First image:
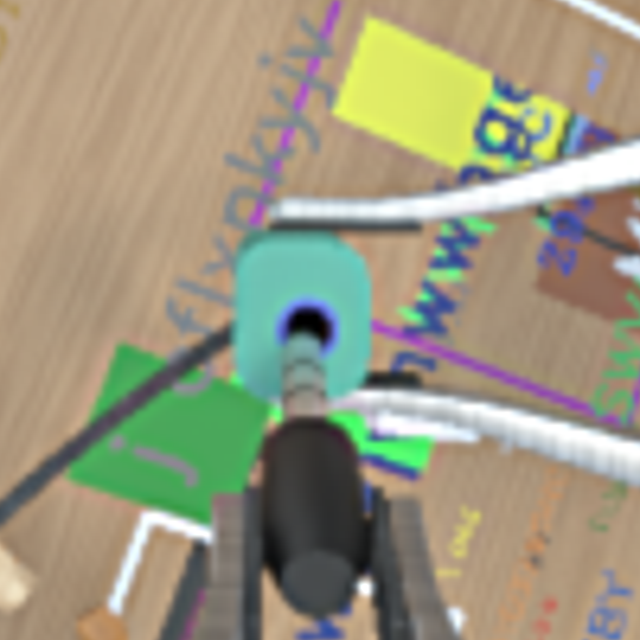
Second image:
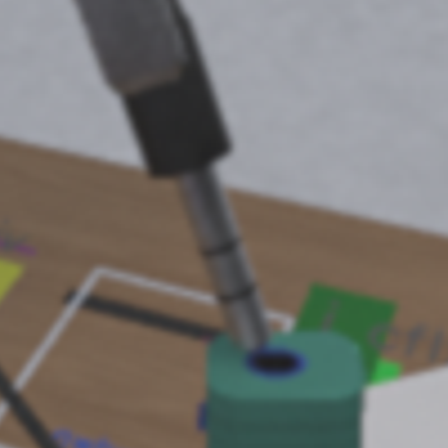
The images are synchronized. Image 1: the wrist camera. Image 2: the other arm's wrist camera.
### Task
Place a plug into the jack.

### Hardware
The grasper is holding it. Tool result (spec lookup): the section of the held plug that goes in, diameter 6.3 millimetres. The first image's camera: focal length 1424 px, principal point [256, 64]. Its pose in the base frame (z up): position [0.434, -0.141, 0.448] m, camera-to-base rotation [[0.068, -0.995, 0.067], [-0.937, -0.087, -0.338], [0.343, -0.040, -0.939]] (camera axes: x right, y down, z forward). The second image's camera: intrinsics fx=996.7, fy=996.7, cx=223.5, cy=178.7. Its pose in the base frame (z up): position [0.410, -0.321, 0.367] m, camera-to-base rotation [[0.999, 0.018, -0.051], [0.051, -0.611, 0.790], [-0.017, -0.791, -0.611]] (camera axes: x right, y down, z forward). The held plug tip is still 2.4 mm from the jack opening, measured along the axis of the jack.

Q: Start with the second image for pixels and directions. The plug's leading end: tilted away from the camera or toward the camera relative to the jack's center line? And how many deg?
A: 0°
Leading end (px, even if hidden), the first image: [301, 353]
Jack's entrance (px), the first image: [308, 329]
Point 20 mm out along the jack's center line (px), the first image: [317, 348]
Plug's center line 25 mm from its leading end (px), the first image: [307, 440]
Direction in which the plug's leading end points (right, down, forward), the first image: [0.00, -0.25, 0.97]
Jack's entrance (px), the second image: [275, 362]
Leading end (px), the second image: [254, 344]
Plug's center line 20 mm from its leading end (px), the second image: [212, 224]
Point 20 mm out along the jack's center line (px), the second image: [277, 237]
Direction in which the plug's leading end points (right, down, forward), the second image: [0.31, 0.90, 0.30]
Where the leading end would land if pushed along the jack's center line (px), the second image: [254, 358]
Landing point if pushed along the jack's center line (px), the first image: [300, 350]

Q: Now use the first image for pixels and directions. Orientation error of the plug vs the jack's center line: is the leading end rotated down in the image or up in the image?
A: Up

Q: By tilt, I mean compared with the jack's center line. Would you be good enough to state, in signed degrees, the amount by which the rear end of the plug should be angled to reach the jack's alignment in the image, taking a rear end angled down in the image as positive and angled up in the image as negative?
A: -18°

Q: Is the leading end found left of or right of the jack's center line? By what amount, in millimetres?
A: 1.2 mm left

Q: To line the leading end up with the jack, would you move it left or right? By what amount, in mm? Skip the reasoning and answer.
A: 1.2 mm right
